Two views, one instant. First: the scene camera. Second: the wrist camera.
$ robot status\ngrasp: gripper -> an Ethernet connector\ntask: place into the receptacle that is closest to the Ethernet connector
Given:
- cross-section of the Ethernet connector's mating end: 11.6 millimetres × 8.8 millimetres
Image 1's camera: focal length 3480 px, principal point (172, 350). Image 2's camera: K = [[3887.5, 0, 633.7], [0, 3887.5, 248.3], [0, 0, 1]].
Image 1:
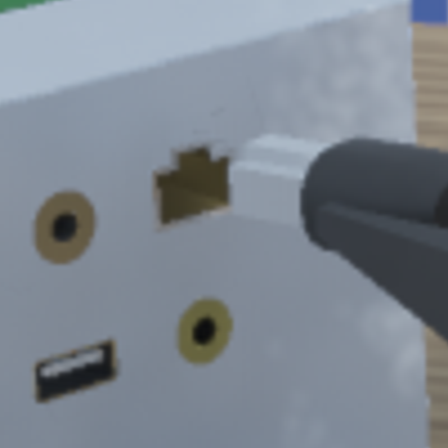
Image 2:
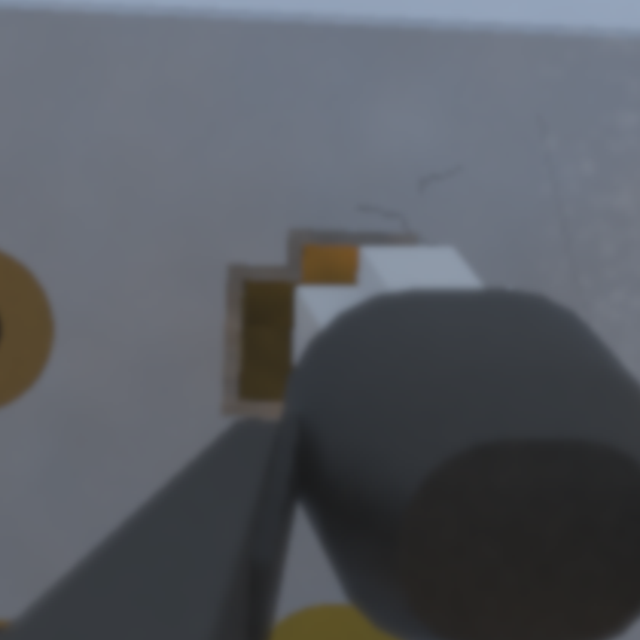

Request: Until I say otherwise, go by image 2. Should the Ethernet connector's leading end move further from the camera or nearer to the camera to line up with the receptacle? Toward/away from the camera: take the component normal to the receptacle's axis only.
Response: Further

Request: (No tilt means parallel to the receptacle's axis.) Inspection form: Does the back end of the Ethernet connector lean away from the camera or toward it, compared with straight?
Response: The back end leans 2° toward the camera.

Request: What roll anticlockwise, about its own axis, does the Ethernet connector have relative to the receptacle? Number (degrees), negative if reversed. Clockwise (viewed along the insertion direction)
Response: 0

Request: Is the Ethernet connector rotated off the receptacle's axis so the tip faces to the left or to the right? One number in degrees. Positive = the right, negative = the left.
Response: -9

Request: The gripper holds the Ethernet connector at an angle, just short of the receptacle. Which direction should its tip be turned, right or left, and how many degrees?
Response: Right, 9 degrees

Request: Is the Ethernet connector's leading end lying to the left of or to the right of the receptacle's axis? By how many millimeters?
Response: Right, 2.9 mm

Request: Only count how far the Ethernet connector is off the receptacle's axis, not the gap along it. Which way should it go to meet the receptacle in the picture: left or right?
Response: Left
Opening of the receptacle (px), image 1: (194, 190)
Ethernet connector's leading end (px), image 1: (259, 178)
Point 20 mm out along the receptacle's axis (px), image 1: (285, 221)
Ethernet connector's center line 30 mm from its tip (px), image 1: (429, 208)
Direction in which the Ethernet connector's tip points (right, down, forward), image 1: [-0.70, -0.16, 0.69]
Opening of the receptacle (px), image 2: (347, 344)
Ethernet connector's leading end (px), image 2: (401, 346)
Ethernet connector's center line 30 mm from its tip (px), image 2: (509, 507)
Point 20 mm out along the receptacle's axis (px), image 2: (346, 456)
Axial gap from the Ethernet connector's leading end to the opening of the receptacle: 11.0 mm
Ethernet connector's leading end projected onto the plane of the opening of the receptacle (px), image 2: (399, 289)
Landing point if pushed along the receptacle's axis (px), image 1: (209, 162)
